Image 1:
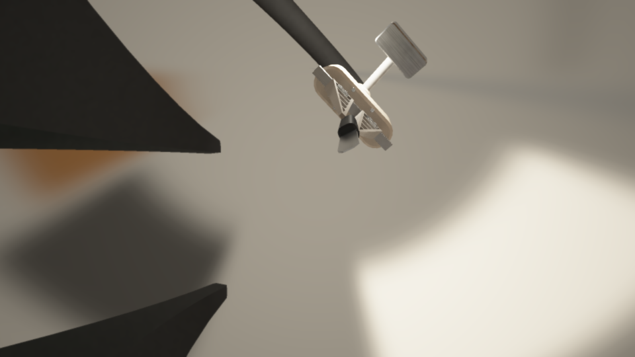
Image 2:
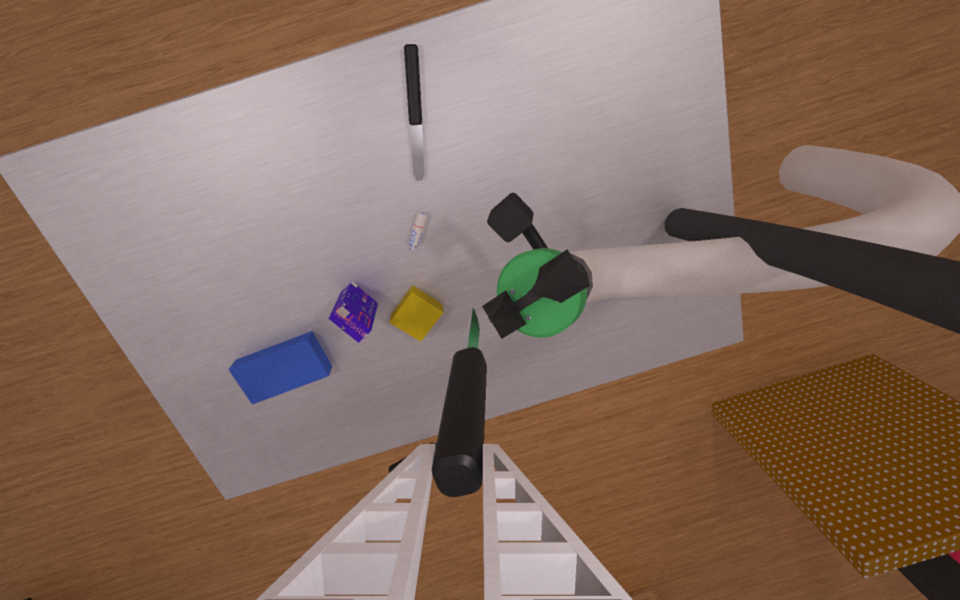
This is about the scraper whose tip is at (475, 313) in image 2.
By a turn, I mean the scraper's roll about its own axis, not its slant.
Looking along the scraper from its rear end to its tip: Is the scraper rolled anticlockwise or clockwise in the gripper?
anticlockwise
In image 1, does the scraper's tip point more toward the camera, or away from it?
toward
